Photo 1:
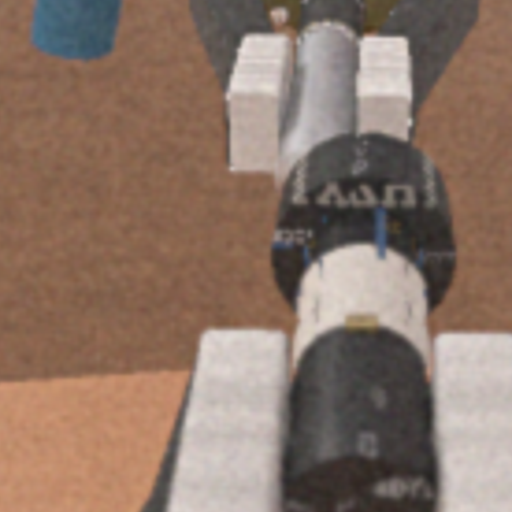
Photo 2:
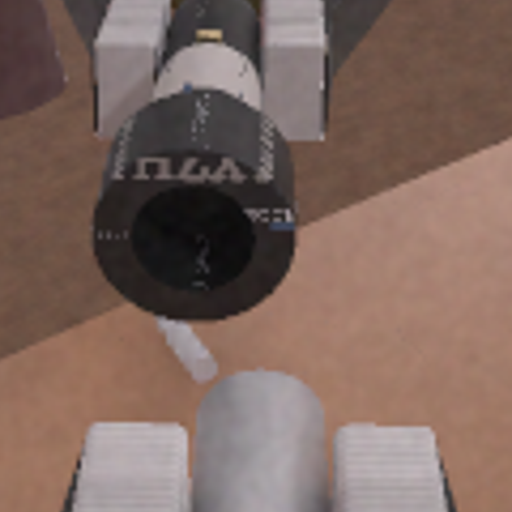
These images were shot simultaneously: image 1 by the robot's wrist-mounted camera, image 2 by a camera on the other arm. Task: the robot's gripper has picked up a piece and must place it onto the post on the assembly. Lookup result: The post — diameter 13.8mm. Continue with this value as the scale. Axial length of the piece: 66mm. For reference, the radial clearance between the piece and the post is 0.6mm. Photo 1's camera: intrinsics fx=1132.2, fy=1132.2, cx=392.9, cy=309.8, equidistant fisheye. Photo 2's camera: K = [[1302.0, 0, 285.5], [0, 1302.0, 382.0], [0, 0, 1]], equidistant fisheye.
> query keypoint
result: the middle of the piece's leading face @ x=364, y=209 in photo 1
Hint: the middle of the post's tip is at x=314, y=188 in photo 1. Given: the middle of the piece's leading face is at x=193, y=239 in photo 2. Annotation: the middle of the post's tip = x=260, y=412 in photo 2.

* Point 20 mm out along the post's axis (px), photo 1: x=308, y=251
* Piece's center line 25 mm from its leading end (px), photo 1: x=362, y=296
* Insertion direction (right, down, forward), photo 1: [-0.02, -0.56, 0.83]
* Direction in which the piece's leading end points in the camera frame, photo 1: [-0.01, -0.51, 0.86]
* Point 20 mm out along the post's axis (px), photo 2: x=261, y=316
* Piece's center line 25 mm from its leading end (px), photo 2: x=203, y=144
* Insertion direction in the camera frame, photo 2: [0.01, 0.56, -0.83]
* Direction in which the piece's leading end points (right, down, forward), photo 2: [0.01, 0.61, -0.79]
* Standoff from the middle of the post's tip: 22.8 mm
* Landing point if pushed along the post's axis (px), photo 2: x=182, y=342
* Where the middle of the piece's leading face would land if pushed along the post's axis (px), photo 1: x=365, y=141
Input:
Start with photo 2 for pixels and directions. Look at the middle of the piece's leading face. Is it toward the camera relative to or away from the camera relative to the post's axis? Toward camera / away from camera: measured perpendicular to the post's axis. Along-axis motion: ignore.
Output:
Toward
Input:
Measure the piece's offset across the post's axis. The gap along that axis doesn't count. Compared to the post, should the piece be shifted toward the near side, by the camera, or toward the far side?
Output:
Toward the far side, 8.4 mm.
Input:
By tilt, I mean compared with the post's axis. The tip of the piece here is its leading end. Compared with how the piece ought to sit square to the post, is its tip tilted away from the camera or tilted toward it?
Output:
Away from the camera
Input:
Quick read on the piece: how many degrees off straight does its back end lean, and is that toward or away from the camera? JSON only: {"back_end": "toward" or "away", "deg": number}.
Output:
{"back_end": "toward", "deg": 3.2}
